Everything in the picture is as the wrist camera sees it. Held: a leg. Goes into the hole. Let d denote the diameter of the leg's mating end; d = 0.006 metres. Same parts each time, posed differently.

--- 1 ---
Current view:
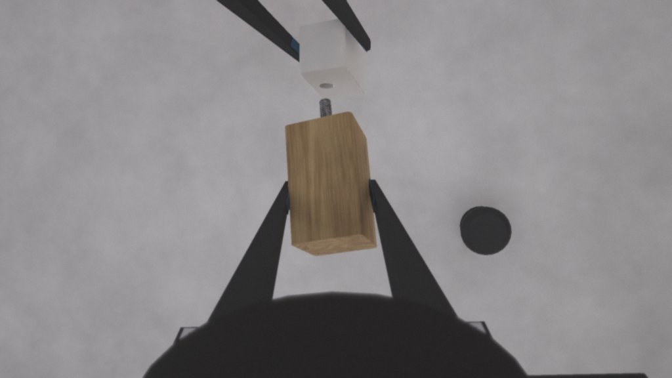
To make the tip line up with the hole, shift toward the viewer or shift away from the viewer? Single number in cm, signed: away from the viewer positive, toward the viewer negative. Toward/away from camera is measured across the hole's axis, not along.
+1.0
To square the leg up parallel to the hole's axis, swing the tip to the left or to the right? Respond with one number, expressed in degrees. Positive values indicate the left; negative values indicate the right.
-3.1
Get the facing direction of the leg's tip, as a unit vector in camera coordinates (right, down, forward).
[-0.07, -0.93, 0.35]

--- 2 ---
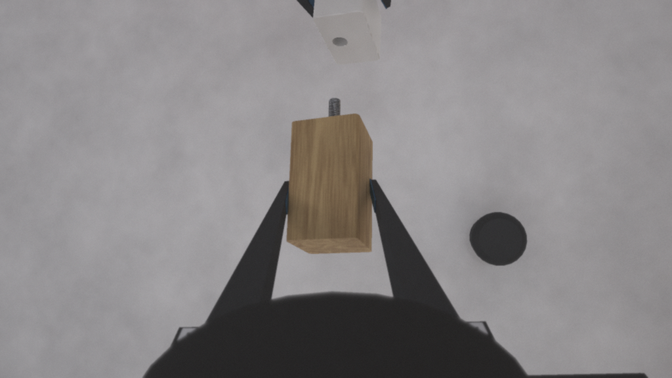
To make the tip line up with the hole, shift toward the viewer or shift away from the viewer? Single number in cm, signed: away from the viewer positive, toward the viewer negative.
-1.1
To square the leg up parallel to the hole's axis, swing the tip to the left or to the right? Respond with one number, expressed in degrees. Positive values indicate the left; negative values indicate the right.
-2.3
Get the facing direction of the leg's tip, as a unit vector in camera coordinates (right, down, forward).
[0.02, -0.94, 0.34]

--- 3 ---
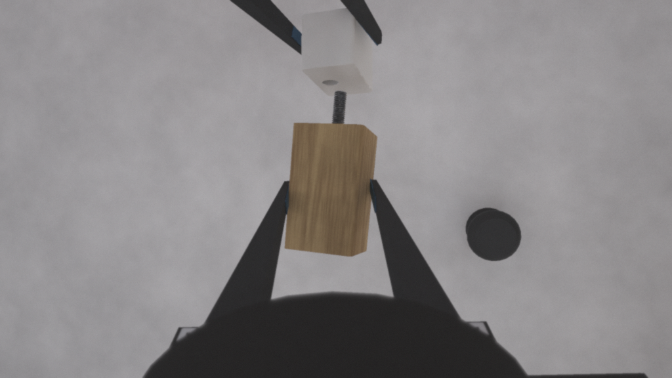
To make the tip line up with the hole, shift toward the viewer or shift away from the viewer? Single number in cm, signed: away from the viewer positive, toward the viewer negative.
+0.1
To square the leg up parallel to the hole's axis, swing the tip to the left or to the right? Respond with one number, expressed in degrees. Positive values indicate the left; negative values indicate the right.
+4.5
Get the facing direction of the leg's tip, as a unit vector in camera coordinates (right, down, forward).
[0.09, -1.00, 0.05]

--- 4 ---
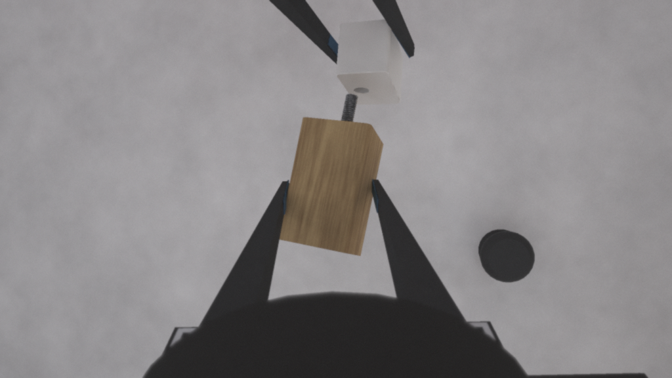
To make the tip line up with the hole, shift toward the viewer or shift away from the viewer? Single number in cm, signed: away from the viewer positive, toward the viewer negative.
+0.4
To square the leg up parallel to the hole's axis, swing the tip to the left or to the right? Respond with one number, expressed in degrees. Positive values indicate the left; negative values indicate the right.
+7.1
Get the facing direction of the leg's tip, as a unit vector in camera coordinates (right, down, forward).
[0.20, -0.97, 0.15]

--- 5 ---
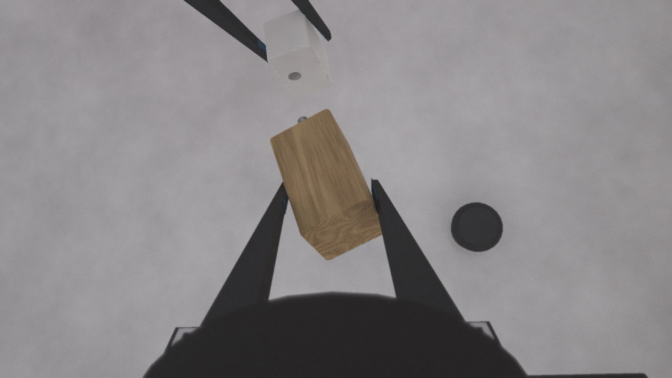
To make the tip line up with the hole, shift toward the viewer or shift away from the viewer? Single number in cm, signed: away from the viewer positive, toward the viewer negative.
+0.1
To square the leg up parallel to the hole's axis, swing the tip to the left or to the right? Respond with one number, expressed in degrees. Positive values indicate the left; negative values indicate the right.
-8.9
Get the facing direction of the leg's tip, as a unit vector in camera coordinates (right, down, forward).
[-0.29, -0.73, 0.61]

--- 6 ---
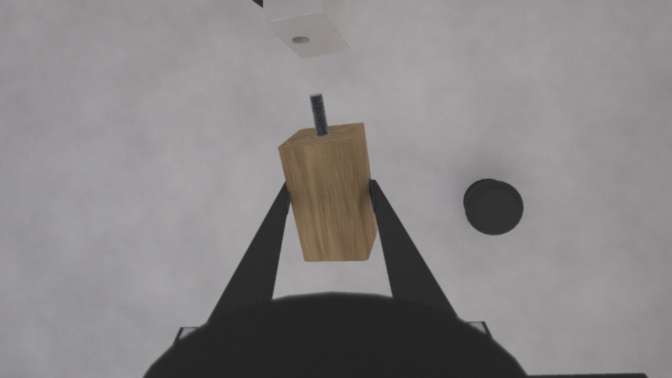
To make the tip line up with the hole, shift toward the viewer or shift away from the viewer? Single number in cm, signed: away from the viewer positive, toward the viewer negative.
-1.0
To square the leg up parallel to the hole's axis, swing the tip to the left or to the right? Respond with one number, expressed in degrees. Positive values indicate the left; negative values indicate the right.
-8.0
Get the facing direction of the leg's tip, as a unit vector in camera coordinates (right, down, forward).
[-0.16, -0.93, -0.34]

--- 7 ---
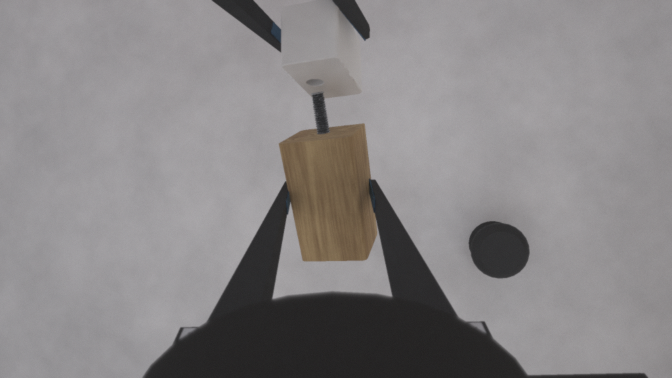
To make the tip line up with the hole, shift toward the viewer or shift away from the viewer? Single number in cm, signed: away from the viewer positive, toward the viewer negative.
-0.3
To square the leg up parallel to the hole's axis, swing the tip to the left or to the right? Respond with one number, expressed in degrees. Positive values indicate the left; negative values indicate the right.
-8.5
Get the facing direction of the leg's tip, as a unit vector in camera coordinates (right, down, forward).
[-0.15, -0.95, -0.27]

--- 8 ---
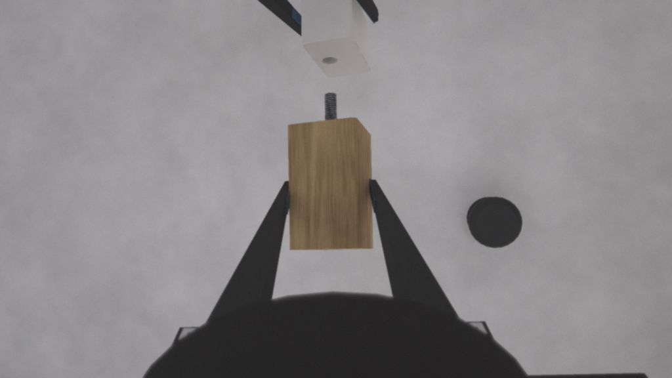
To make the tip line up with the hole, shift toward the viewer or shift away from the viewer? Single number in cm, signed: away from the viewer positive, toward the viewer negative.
0.0
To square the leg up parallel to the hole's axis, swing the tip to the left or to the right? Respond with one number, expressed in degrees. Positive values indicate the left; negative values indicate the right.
0.0
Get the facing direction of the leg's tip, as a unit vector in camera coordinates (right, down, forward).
[-0.02, -0.99, 0.16]
